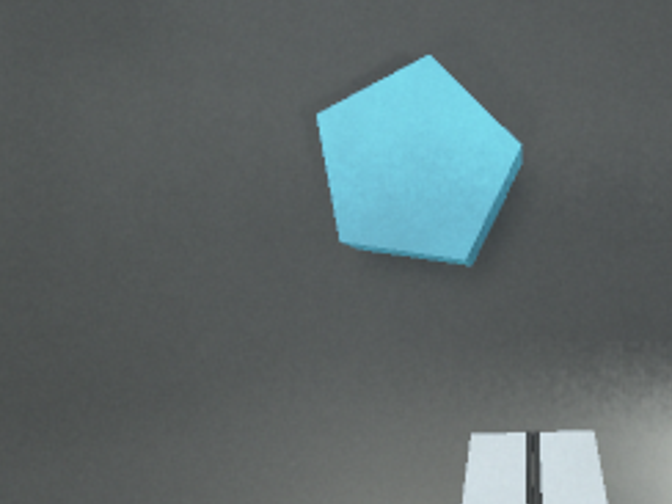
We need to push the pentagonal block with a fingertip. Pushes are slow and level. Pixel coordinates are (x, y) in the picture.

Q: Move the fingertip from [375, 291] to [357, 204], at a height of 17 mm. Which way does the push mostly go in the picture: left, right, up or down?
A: up

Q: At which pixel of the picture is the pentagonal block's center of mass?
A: [420, 171]

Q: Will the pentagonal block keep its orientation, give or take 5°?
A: No
